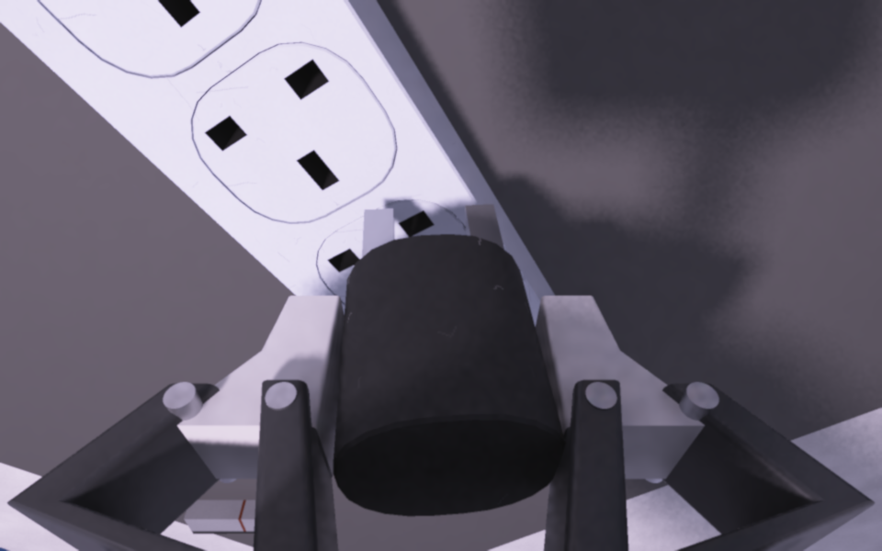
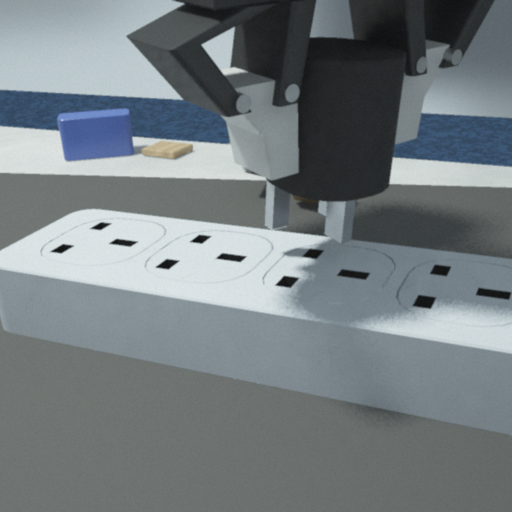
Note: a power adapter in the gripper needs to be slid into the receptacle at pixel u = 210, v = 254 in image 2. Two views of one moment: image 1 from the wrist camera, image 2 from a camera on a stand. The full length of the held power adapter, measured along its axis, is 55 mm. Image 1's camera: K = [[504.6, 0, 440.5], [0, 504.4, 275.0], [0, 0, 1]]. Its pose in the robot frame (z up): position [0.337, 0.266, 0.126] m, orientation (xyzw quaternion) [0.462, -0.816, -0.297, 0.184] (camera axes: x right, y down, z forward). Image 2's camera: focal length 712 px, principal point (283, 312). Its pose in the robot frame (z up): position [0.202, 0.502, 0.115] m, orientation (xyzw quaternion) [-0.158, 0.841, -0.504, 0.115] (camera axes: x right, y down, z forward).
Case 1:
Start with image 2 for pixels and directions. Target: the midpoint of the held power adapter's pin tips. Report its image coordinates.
(322, 230)
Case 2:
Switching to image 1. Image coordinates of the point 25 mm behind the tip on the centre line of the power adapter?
(437, 327)
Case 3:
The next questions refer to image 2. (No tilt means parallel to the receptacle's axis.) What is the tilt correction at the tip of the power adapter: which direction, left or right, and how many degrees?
Right, 5°
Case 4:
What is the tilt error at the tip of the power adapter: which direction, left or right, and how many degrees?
Left, 5°
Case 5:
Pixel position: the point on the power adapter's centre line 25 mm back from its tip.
(328, 153)
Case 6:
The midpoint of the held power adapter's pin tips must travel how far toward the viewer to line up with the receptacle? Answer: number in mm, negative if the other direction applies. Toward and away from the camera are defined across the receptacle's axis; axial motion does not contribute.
-1.9
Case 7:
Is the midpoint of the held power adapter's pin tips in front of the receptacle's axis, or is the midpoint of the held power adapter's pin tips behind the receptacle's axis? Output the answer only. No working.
in front
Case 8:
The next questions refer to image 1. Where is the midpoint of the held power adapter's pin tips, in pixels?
(429, 244)
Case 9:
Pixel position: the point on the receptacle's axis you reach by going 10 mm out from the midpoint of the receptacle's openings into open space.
(286, 167)
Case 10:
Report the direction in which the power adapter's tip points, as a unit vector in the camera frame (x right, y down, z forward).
[-0.08, -0.71, 0.70]
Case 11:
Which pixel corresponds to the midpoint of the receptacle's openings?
(296, 144)
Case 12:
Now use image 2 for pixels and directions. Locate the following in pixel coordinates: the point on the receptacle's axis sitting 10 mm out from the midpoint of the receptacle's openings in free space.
(207, 225)
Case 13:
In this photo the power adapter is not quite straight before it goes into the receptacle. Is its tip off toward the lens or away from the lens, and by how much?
Away from the lens, 2°
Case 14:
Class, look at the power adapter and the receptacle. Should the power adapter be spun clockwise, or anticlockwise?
anticlockwise
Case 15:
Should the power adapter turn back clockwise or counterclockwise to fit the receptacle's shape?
counterclockwise
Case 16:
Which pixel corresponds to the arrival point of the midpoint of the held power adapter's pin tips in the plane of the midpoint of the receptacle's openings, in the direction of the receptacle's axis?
(322, 251)
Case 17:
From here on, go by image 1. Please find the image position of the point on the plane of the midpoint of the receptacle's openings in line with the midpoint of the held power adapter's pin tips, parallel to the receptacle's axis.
(429, 226)
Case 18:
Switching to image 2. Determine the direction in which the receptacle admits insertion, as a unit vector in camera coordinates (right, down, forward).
[0.03, 0.88, 0.47]
